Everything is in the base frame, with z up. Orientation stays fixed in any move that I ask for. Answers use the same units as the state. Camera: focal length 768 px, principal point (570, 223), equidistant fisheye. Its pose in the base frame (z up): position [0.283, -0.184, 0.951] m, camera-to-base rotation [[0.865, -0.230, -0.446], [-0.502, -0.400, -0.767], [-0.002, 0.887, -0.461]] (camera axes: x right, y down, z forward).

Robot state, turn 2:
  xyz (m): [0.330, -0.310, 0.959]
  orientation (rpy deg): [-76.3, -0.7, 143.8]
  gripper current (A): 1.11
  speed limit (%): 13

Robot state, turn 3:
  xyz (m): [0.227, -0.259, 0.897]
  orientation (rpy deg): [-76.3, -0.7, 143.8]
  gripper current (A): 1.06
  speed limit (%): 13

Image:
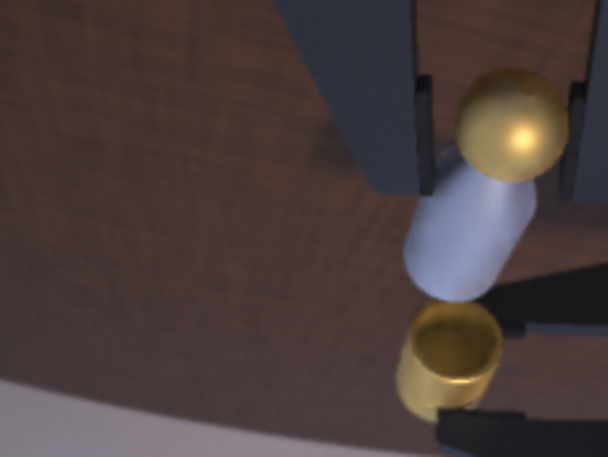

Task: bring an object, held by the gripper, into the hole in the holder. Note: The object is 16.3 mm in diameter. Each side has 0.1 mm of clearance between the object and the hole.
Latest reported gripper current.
1.06 A
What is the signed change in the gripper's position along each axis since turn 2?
[-0.103, 0.051, -0.062]
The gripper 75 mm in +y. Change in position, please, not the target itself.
[0.000, 0.075, 0.000]
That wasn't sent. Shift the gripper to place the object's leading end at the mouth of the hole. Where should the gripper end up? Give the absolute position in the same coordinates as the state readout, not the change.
[0.209, -0.283, 0.901]
